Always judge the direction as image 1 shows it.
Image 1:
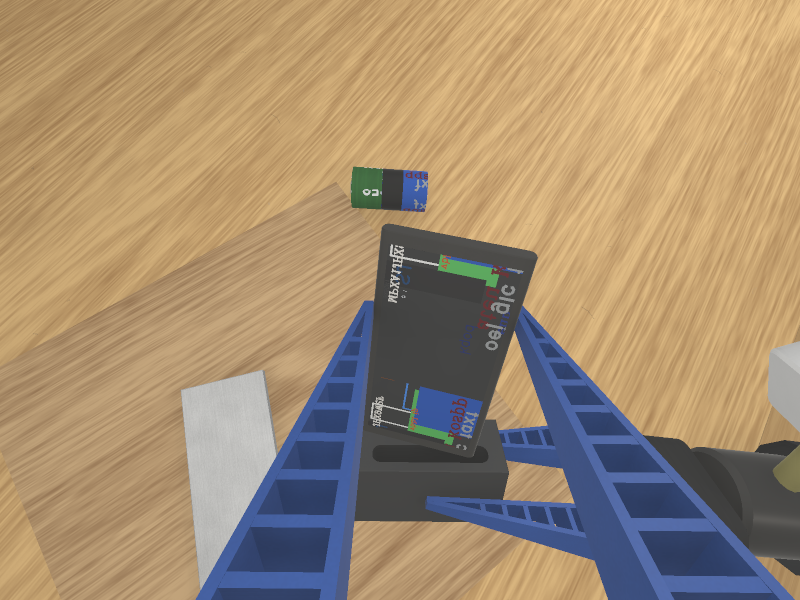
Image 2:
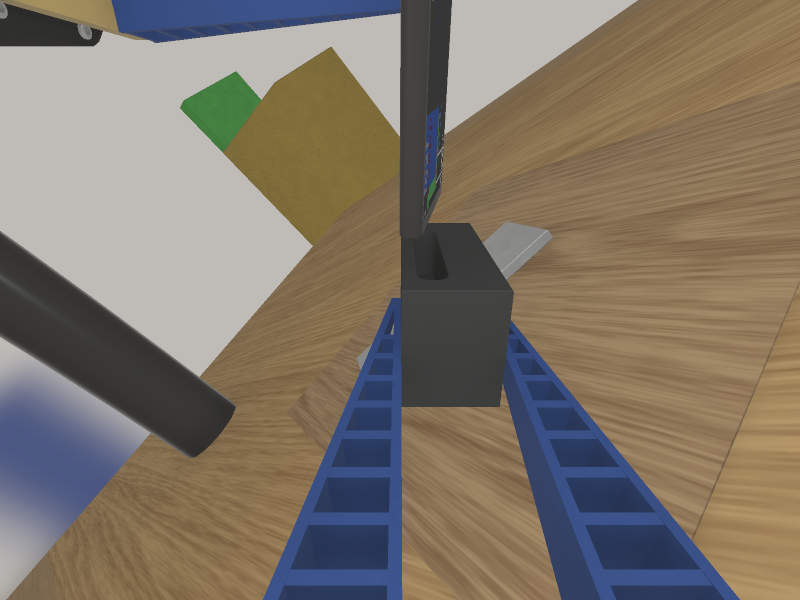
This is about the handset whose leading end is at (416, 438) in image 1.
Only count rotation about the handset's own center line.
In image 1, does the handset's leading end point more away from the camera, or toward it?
Away

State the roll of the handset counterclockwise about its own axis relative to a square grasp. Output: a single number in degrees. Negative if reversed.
-12.0
